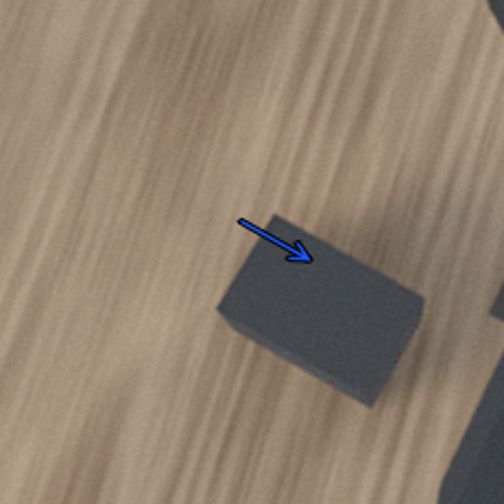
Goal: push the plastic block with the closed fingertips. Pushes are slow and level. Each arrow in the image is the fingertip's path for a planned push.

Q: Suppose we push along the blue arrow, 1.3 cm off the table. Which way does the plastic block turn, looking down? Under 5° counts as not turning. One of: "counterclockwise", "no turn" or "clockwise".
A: clockwise
